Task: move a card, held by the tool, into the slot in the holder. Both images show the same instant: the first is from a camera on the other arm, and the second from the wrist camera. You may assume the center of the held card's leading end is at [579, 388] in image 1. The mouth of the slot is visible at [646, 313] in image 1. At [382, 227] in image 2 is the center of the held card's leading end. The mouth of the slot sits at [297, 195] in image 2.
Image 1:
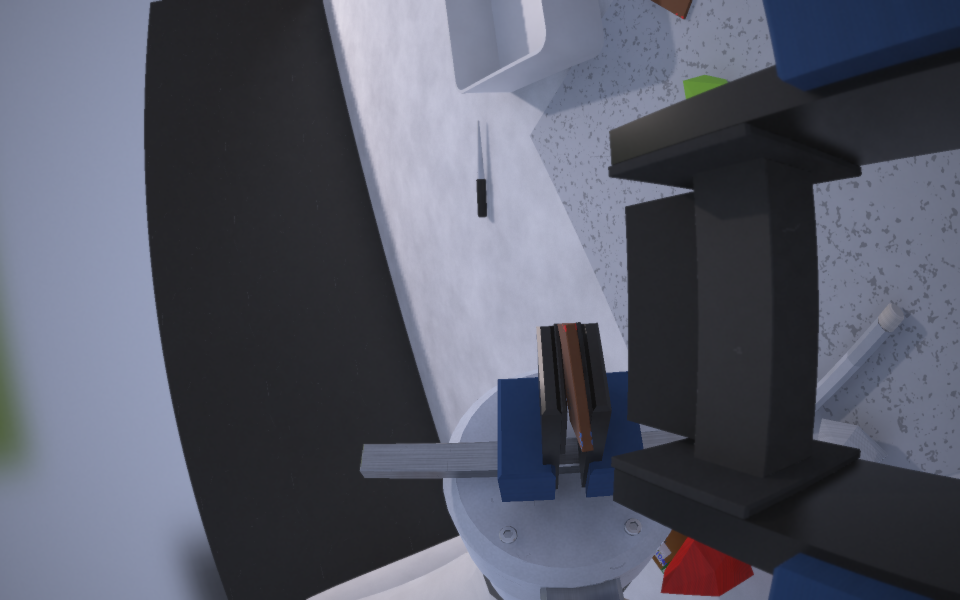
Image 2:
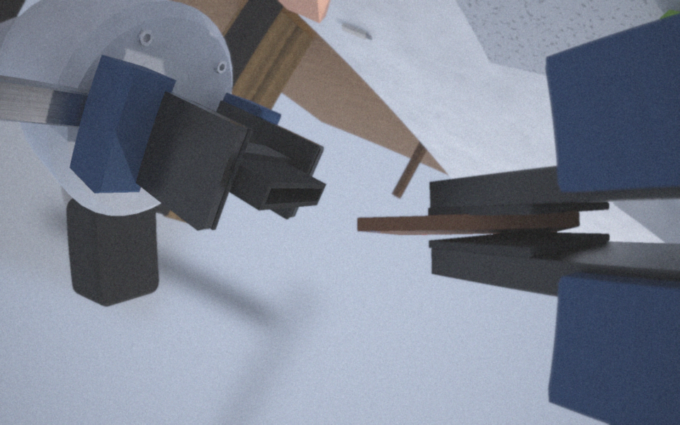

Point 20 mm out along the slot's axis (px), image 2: [368, 235]
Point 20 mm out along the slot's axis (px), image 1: [565, 310]
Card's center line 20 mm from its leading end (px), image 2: [495, 225]
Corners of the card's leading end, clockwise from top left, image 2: [356, 217], [400, 225], [400, 235], [356, 231]

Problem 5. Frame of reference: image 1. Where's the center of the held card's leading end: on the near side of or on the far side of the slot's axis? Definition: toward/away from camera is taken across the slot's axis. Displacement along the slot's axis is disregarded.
Far side

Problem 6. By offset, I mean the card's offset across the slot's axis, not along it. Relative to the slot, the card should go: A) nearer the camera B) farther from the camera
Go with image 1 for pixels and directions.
A
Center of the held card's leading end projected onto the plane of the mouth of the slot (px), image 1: [675, 412]

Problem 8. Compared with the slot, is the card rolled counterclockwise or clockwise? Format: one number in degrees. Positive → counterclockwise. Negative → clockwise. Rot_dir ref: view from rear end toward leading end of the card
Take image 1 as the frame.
-7
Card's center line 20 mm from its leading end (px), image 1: [571, 377]

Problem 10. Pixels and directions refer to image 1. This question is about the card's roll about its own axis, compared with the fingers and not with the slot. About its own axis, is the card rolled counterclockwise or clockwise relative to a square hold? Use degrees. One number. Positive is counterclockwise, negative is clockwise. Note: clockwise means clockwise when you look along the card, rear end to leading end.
-5

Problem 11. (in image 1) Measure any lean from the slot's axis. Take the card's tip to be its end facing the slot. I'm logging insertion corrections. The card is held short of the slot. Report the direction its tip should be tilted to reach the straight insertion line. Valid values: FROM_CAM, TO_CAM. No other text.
FROM_CAM
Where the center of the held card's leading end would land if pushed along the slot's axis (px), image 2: [274, 169]

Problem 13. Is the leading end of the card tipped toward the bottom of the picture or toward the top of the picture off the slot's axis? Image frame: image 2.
Down

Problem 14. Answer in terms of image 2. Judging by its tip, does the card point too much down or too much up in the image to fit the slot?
down
